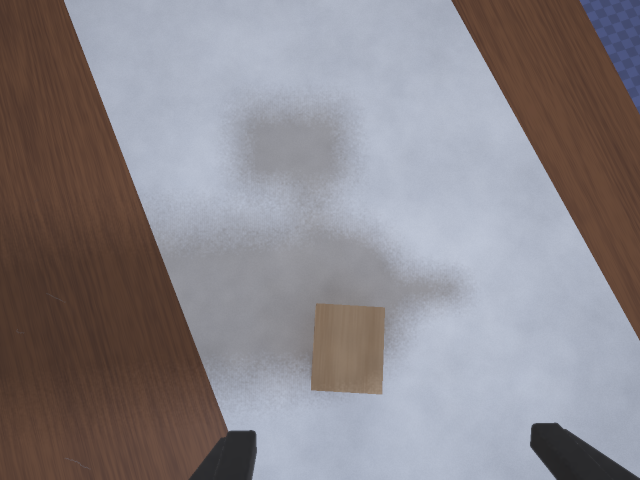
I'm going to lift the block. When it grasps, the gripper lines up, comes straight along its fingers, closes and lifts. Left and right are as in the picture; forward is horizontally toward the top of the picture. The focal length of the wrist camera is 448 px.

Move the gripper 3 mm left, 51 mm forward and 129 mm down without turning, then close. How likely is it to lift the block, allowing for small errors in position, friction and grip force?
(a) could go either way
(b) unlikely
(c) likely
b

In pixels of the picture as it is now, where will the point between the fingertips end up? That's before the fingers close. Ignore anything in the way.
[343, 286]

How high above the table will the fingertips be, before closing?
32 mm
